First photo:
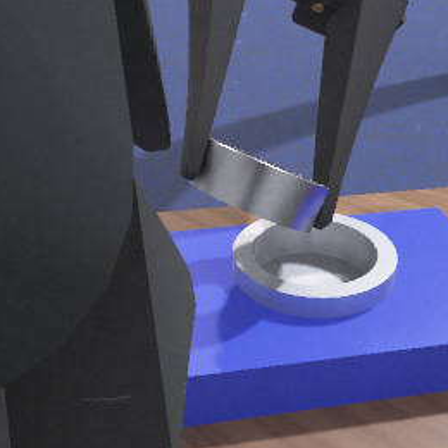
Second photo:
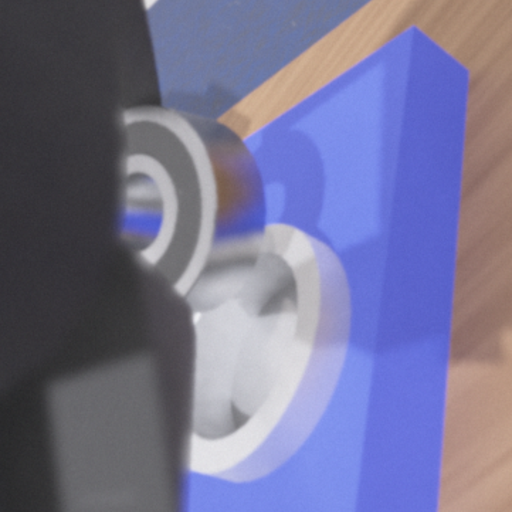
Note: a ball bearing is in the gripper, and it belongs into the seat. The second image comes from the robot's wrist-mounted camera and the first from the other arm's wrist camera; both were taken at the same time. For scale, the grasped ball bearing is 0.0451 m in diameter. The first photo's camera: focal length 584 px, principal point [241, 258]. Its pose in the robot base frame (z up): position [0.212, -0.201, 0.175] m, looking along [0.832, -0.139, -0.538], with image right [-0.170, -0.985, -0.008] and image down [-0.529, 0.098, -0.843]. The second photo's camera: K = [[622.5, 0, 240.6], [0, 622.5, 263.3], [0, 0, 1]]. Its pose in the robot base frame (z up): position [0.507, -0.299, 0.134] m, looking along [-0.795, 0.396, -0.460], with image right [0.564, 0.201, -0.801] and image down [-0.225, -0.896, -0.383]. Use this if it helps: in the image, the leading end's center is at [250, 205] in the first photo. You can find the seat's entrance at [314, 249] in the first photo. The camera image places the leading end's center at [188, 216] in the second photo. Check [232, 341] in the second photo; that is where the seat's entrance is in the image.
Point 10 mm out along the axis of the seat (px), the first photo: [315, 225]
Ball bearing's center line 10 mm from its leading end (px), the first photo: [261, 178]
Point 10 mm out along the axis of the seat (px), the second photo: [196, 326]
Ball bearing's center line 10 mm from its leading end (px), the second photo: [156, 213]
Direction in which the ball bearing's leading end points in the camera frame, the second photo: [0.63, -0.01, 0.77]
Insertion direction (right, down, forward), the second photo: [0.80, 0.38, 0.46]
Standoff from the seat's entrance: 19.6 mm
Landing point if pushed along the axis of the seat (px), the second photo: [255, 249]
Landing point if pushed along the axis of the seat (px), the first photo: [250, 253]
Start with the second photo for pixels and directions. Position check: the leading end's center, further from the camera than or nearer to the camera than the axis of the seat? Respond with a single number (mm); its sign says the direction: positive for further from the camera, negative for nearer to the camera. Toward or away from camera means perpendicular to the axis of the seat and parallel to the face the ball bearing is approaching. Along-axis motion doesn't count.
8.4
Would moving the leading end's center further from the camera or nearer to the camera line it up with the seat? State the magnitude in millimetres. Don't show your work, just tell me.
8.4 mm nearer
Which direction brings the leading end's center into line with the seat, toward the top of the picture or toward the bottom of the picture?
Down
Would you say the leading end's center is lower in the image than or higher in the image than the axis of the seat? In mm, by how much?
22.1 mm higher
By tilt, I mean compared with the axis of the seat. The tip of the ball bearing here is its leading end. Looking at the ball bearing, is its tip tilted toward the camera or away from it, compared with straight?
away
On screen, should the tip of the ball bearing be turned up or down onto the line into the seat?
down
